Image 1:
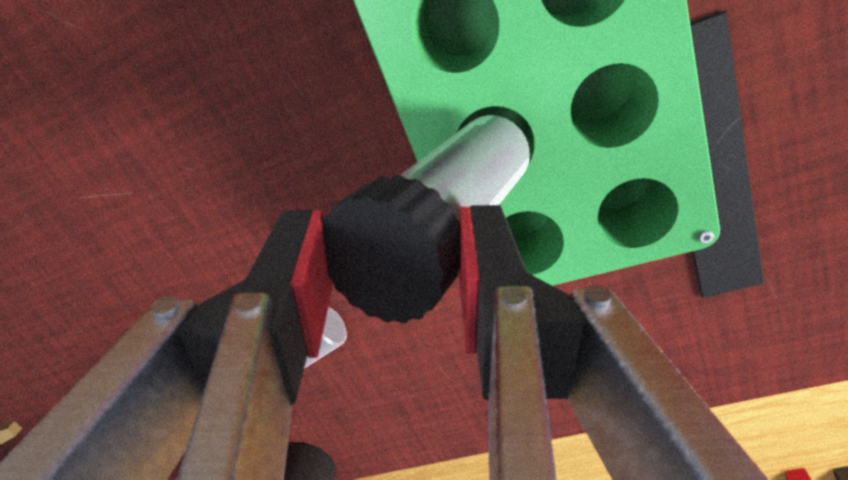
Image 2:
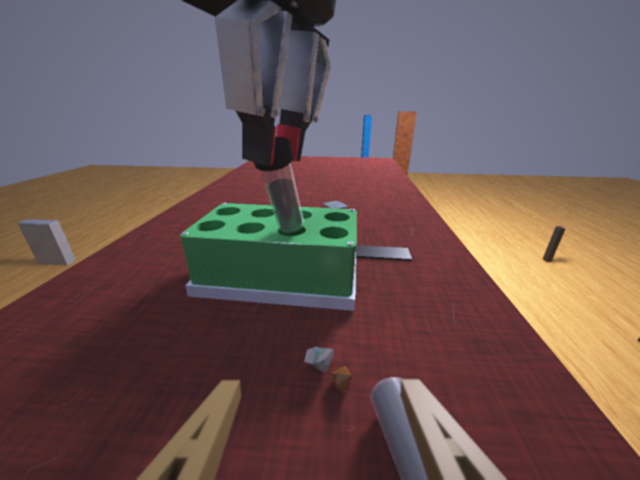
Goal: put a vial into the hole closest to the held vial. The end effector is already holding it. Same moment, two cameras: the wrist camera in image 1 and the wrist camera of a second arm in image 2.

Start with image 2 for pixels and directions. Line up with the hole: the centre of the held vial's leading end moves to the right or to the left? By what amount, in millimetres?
right, 0.1 mm
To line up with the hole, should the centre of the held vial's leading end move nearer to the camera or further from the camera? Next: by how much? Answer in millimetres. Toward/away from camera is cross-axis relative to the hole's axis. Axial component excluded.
further, 0.1 mm
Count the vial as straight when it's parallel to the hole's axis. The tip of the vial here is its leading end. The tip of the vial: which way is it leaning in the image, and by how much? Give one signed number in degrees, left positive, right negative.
-10°
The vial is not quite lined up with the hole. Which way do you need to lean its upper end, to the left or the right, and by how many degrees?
To the right, 10°
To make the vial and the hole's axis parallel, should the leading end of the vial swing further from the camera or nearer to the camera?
nearer
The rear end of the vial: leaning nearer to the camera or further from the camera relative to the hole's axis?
nearer
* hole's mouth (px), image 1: x=494, y=145
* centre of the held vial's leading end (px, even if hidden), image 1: x=493, y=151
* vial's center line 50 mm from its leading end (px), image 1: x=437, y=206
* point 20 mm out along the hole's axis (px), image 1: x=494, y=164
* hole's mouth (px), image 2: x=291, y=230
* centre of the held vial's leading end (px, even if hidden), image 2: x=291, y=224
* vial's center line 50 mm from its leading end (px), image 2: x=279, y=181
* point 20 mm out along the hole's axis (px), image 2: x=290, y=211
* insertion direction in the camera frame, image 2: [-0.01, 0.90, 0.44]
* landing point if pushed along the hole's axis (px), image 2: x=291, y=230
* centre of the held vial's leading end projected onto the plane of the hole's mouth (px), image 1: x=493, y=145
